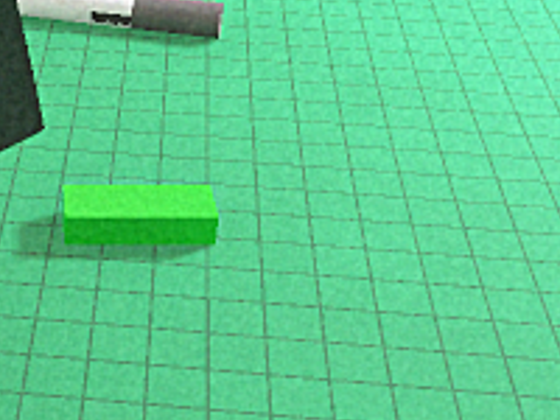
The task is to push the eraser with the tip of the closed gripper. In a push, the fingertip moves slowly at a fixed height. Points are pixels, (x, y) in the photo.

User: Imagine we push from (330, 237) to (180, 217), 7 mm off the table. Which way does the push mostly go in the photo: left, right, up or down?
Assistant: left

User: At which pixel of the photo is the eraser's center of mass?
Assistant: (138, 214)

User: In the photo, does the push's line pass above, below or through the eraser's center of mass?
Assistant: Through it

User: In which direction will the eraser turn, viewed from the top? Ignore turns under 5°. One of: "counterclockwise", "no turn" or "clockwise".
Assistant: no turn
